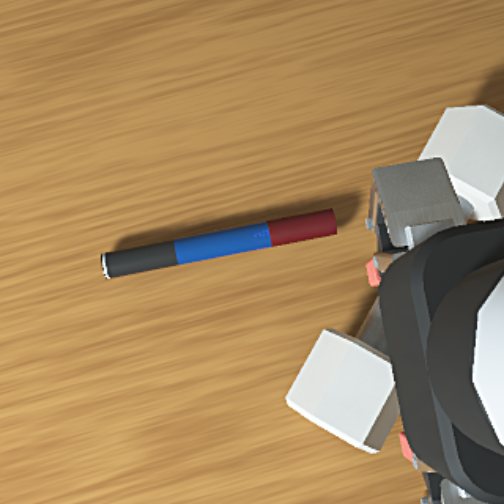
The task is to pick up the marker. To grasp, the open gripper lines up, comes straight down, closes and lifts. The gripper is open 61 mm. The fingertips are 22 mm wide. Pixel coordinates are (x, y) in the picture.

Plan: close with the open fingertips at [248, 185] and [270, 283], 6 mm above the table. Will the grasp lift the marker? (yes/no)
yes
